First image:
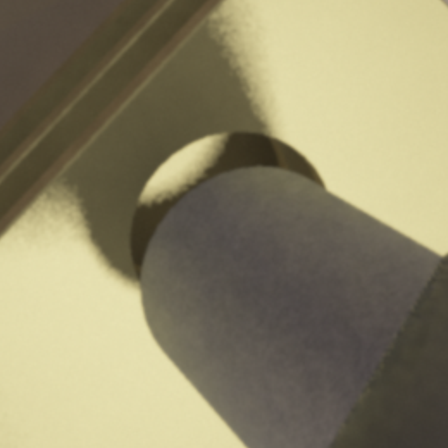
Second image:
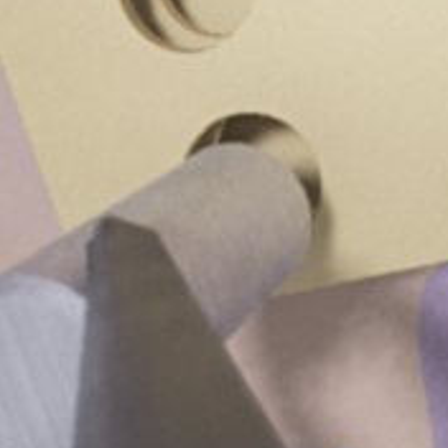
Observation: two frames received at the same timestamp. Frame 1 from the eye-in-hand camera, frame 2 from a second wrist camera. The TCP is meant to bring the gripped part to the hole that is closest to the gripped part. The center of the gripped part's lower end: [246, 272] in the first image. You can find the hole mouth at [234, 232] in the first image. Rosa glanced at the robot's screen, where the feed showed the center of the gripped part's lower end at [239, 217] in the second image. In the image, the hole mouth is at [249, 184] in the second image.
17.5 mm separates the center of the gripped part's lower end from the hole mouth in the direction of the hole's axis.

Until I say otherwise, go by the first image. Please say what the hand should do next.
Swing the gripped part's tail end 3.6 degrees left, pivoting on its tip. Move the gripped part 0.003 m right. Then push it straight in.
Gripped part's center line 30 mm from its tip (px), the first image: [334, 344]
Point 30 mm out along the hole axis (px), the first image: [299, 298]
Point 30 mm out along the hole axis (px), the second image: [204, 228]
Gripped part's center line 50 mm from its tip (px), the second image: [126, 308]
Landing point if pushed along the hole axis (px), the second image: [263, 192]
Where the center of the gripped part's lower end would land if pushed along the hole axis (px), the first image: [212, 235]
